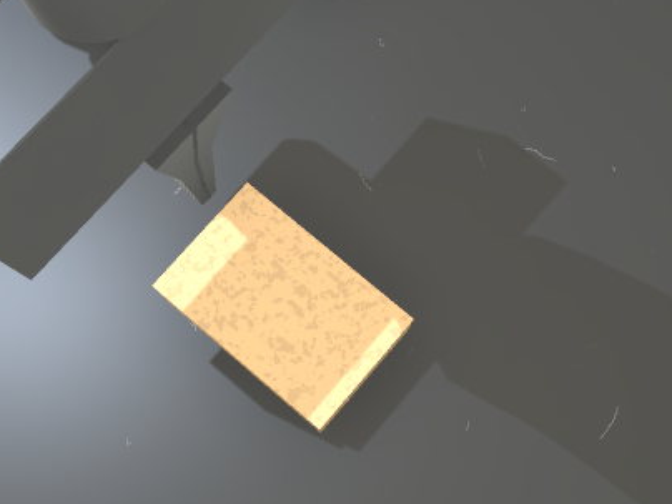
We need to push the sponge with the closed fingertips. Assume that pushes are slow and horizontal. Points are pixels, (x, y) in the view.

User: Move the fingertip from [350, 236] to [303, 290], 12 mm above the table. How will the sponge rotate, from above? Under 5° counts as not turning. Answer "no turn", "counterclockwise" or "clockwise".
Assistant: no turn
